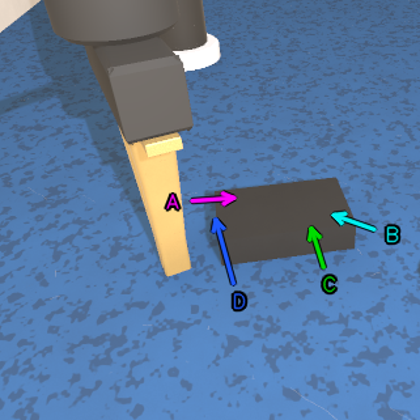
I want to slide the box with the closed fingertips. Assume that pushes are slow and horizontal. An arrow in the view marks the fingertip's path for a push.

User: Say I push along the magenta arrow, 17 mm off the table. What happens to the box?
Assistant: It slides, and turns clockwise by about 10° (seen from above).
